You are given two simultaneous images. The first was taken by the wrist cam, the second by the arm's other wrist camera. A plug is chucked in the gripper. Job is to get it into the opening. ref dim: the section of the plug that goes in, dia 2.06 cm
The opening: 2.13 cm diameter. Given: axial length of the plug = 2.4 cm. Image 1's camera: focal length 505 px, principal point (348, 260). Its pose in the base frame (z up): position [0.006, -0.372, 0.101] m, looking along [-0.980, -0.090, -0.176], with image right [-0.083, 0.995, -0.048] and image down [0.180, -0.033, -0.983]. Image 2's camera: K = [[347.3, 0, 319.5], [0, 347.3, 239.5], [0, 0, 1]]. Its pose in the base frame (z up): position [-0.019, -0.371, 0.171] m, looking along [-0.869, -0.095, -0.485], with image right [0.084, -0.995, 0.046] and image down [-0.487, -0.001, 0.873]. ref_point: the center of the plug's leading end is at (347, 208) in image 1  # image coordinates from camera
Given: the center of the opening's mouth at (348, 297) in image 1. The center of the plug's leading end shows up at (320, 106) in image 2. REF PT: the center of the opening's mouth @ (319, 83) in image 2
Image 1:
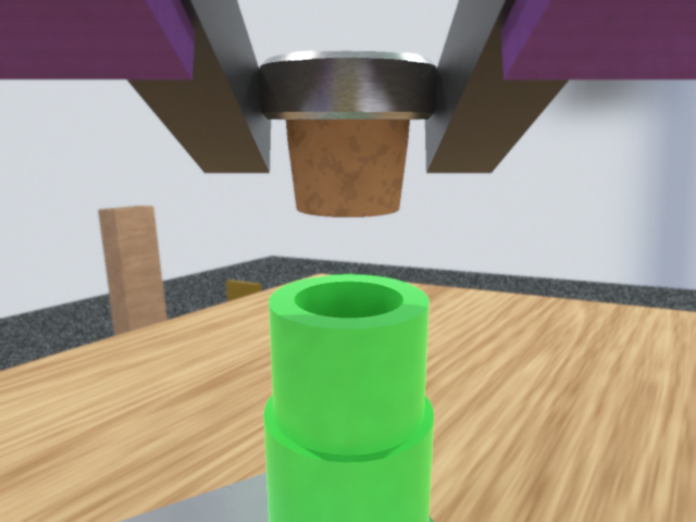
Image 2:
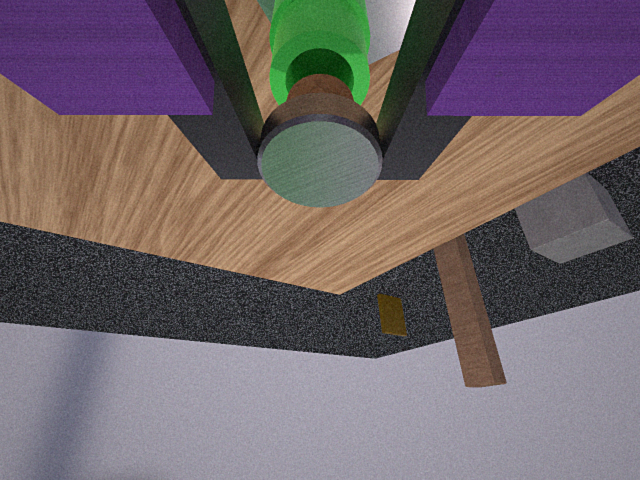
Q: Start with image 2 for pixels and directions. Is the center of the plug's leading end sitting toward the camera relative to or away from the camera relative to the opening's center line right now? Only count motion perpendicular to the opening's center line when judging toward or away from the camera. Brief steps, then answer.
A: Image 2: leading end at (320, 106), opening at (319, 83)
Image 1: leading end at (347, 208), opening at (348, 297)
Let g be the gap along the axis, d the offset away from image 2's camera, and s the offset to the right in image 2
s ≈ 0.2 mm
In image 2 it looks 5.7 mm out along the axis: 0.52 g + 0.85 d = 5.7
In image 1 it looks 15.8 mm out along the axis: 0.94 g + 0.33 d = 15.8
Solving: g = 18.4 mm, d = -4.6 mm
Answer: toward
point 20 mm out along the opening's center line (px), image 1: (348, 195)
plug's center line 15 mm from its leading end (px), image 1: (347, 120)
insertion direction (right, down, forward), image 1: [0.00, 0.96, 0.26]
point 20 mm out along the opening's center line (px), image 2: (319, 124)
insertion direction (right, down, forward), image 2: [0.00, -0.83, 0.56]
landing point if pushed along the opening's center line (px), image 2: (320, 68)
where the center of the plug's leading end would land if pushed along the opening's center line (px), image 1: (347, 306)
